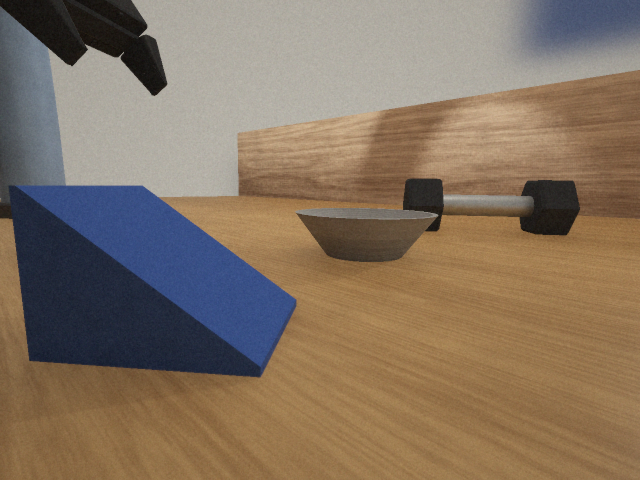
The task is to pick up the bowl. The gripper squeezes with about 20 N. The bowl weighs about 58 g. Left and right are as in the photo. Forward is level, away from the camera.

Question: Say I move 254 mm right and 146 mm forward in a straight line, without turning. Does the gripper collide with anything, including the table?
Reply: No.
